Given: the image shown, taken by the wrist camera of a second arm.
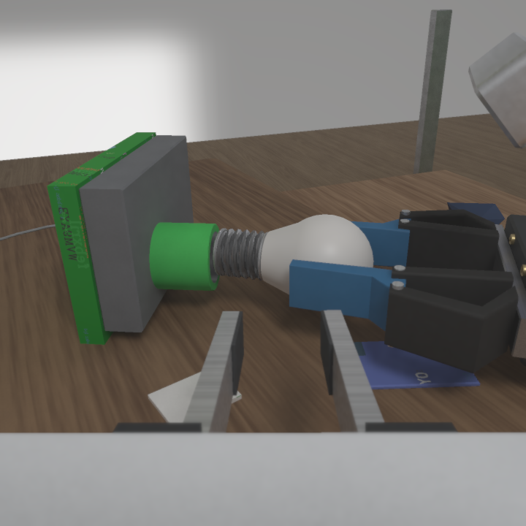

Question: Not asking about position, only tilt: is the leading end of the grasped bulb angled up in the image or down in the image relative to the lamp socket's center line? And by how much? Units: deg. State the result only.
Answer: up, 4°
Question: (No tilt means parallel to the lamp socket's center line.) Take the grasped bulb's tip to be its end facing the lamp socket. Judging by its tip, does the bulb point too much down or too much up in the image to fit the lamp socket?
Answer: up
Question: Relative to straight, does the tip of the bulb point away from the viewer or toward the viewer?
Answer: away
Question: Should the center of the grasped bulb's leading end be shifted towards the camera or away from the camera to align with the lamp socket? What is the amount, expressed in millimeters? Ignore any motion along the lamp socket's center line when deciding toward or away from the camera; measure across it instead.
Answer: Hard to tell from this view: somewhere between 8 mm towards and 4 mm away. A closer look or another angle would help.
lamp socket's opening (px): (215, 257)
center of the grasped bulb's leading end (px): (220, 251)
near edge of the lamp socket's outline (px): (209, 257)
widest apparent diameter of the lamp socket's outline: 52 px
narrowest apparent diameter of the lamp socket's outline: 11 px
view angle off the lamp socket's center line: 78°
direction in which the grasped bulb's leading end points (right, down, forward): [-0.96, -0.10, 0.26]
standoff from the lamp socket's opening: 3 mm
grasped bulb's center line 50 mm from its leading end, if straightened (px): (315, 254)
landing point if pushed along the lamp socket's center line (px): (214, 251)
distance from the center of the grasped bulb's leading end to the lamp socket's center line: 3 mm
